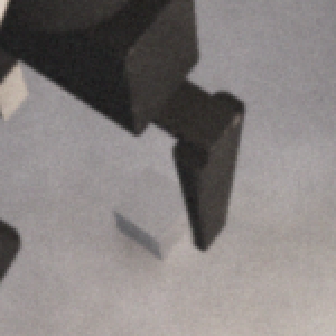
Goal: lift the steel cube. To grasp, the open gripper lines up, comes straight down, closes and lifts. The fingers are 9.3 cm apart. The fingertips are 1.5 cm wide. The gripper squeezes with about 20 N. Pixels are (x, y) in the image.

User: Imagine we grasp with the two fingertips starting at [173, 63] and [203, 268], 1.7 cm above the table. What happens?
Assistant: A finger catches its edge, and pushes it aside.
